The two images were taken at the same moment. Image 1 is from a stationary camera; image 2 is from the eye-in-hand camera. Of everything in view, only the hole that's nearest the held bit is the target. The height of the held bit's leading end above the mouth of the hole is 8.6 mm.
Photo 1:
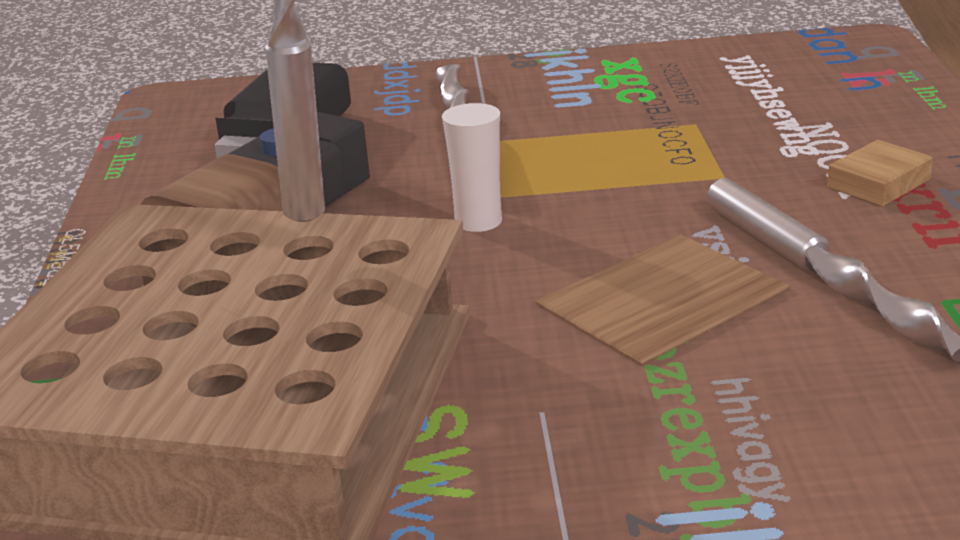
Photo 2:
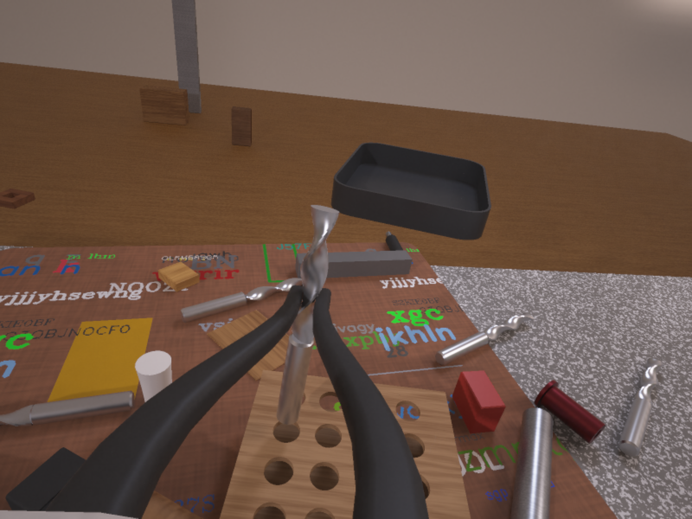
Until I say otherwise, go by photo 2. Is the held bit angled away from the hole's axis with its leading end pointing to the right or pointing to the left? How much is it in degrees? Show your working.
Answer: Leading end at (287, 416)
50 mm back along its center line: (305, 316)
If it were straight, that would be at (294, 321)
The difference has a component of 11.0 px to the right
At about 2.9 px/mm, that's 11.0 / 2.9 = 3.8 mm
Its tail end leans asin(3.8 / 50) = 4° that way, so its leading end points to the left
Final answer: left, 4°
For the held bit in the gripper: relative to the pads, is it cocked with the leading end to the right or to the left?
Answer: left
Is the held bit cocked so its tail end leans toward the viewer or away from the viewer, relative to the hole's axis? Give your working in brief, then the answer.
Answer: Leading end at (287, 416)
50 mm back along its center line: (305, 316)
If it were straight, that would be at (294, 321)
The difference has a component of 6.0 px away from the viewer
At about 1.87 px/mm, that's 6.0 / 1.87 = 3.2 mm
Its tail end leans asin(3.2 / 50) = 4° that way, so its leading end points toward the viewer
Final answer: away
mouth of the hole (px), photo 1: (308, 247)
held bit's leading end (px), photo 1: (304, 213)
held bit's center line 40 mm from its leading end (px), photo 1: (288, 44)
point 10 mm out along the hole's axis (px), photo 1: (302, 207)
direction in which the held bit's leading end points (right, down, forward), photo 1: [0.01, 0.83, 0.56]
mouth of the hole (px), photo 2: (286, 430)
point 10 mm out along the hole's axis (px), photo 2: (287, 414)
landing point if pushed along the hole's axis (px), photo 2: (286, 430)
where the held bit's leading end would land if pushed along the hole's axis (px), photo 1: (309, 247)
